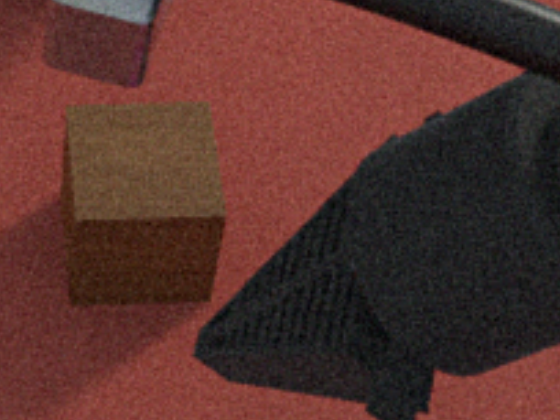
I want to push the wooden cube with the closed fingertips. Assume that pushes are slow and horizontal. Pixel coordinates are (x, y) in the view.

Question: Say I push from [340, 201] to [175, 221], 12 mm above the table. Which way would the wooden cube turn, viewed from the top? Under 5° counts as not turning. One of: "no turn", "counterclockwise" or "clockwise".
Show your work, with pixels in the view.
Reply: In the view, it goes mostly left.
The center of mass is at [139, 204]. Projected to the push's height, it's at [136, 225].
The push's line passes through the center of mass.
Pushing left, through the center of mass, slides it with almost no turn.
Answer: no turn
